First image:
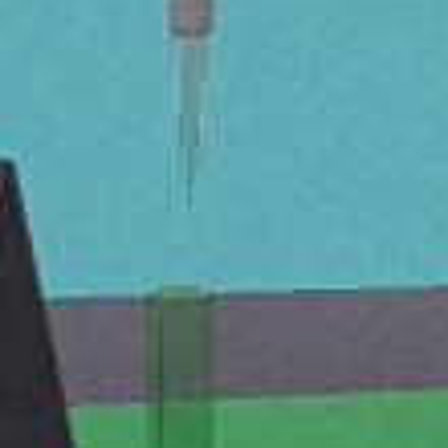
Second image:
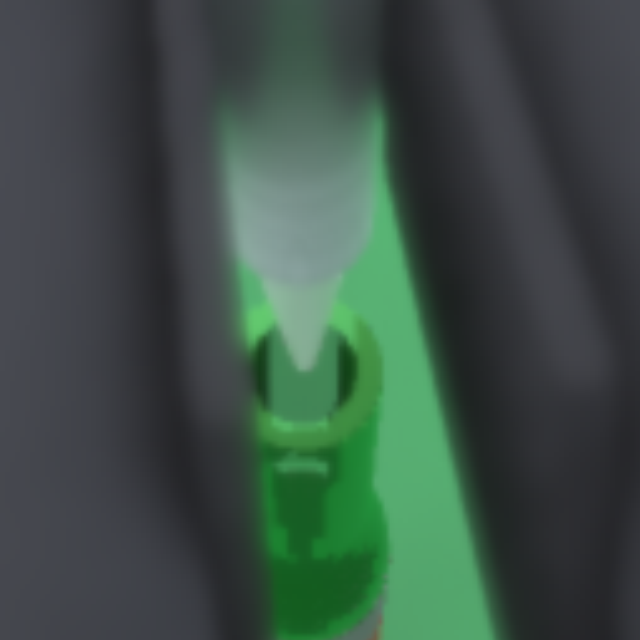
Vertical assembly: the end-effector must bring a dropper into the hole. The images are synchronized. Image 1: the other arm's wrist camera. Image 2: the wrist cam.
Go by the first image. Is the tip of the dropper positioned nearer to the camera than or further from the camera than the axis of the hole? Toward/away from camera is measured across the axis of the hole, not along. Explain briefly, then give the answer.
The first image: bottom at (189, 203), hole at (181, 290)
The second image: bottom at (304, 361), hole at (302, 370)
Let g be the gap along the axis, d the offset away from the first image's camera, and s the offset to the right in the first image
s ≈ 1.1 mm
In the first image it looks 12.4 mm out along the axis: 0.98 g + 0.19 d = 12.4
In the second image it looks 0.5 mm out along the axis: 0.32 g + 0.92 d - 0.24 s = 0.5
Solving: g = 13.4 mm, d = -3.8 mm
Answer: Nearer

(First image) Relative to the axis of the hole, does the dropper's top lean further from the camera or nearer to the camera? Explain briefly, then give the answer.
If it were straight, the dropper would be seen about 82° from end-on
It's seen about 78° from end-on
Its top leans 82 - 78 = 4° nearer to the camera, so its bottom points further from the camera
Answer: Nearer
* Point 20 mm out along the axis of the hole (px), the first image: (181, 154)
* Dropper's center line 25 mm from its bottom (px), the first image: (189, 27)
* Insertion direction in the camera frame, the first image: [-0.03, 0.98, 0.18]
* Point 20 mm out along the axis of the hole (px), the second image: (304, 245)
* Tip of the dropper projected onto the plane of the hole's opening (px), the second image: (303, 437)
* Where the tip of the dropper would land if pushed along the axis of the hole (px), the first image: (189, 295)
